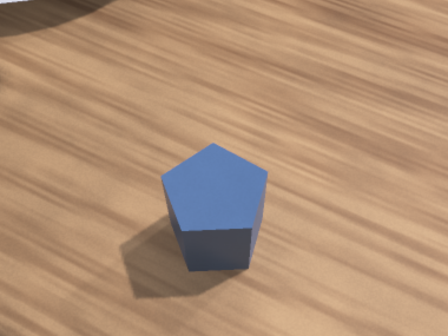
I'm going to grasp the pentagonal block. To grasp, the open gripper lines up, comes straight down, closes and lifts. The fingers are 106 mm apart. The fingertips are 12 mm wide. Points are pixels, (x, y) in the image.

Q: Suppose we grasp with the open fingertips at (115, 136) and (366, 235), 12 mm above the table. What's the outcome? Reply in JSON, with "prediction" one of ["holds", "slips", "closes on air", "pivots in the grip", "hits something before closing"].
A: {"prediction": "holds"}
